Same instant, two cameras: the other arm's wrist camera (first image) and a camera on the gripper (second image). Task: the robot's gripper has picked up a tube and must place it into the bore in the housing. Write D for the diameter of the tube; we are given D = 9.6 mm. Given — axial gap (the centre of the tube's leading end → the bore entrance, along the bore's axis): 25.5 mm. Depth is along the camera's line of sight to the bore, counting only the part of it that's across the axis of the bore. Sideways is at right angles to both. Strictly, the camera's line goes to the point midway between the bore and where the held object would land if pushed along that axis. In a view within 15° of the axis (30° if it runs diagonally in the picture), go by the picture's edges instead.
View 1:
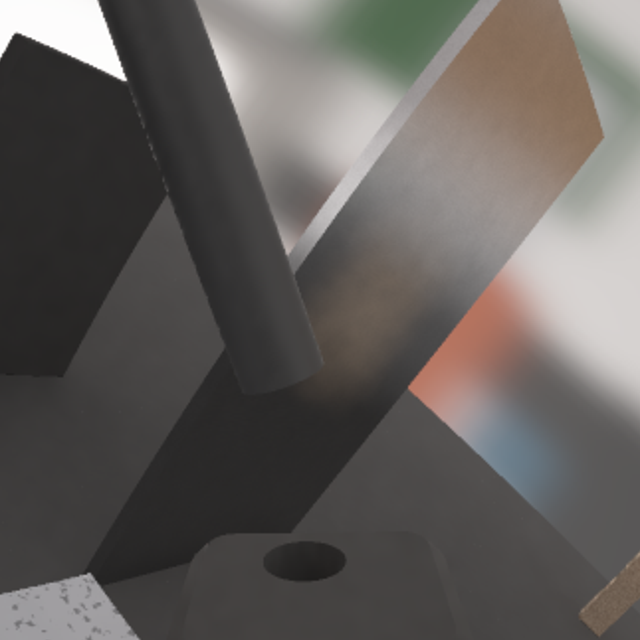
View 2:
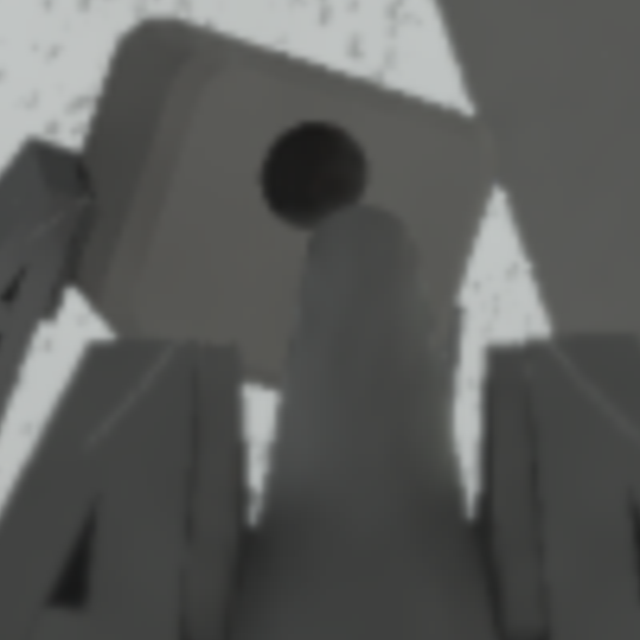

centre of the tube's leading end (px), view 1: (282, 376)
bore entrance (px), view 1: (304, 560)
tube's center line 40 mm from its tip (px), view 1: (159, 36)
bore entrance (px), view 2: (314, 176)
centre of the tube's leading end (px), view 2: (361, 259)
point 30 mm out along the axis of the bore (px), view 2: (413, 227)
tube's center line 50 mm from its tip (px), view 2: (362, 363)
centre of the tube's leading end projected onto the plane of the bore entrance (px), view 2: (283, 211)
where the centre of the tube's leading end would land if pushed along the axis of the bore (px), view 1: (289, 576)

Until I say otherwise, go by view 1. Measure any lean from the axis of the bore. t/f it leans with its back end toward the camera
true

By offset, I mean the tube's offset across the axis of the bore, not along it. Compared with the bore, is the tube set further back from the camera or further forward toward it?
Further forward

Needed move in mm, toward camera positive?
-4.2 mm

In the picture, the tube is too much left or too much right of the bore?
Too much left

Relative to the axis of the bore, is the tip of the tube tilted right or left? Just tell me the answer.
right

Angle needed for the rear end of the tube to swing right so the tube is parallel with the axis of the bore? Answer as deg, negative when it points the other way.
+17
